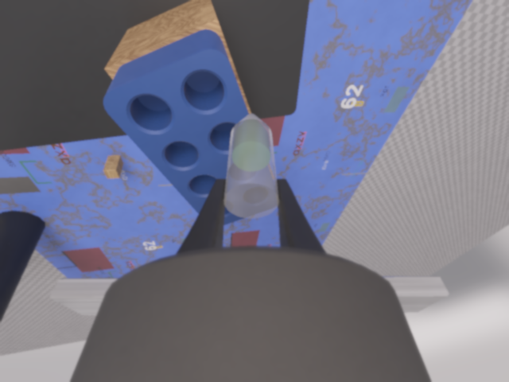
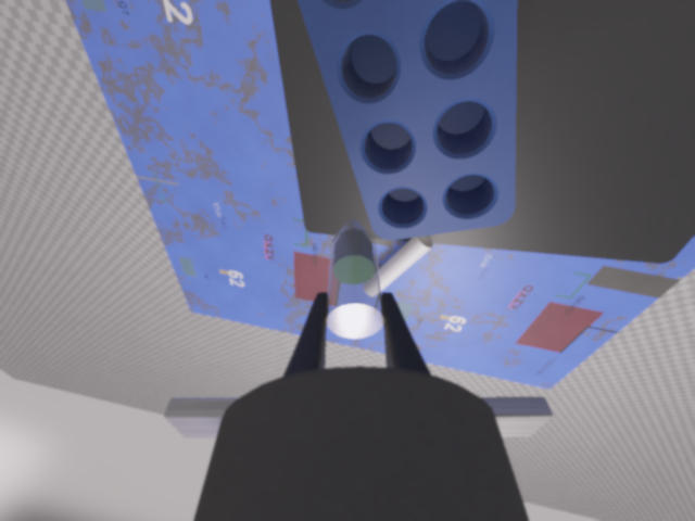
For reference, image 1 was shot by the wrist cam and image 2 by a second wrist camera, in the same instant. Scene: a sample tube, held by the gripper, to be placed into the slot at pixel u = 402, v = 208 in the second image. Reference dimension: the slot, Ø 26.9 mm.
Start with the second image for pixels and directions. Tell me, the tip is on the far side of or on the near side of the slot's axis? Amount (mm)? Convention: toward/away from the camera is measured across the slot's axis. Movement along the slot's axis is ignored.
Near side, 2.3 mm

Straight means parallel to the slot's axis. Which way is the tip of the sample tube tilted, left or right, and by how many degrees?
Left, 11 degrees
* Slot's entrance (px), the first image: x=204, y=93
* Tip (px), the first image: x=251, y=117
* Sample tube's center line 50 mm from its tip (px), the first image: x=251, y=172
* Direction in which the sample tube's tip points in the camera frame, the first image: [-0.01, -0.74, 0.67]
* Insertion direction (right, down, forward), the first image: [-0.19, -0.73, 0.66]
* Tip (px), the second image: x=352, y=223
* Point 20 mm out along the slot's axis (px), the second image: x=400, y=227
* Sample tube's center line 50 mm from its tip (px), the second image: x=354, y=288
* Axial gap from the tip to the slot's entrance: 27.4 mm
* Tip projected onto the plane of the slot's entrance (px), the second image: x=360, y=197
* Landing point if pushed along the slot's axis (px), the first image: x=244, y=97
